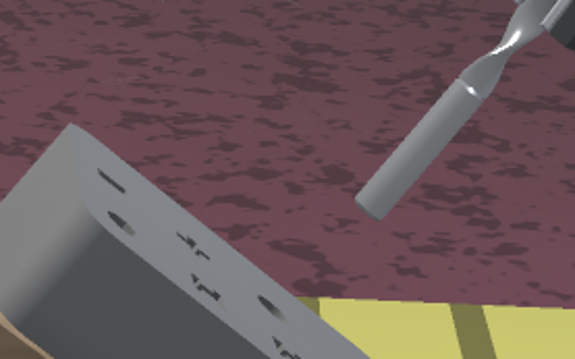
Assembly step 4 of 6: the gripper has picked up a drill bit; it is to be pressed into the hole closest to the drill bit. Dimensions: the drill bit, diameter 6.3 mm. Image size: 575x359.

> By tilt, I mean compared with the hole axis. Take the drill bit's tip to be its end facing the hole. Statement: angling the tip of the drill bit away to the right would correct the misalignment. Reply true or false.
false

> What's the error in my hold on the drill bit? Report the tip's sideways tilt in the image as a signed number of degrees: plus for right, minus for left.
2°
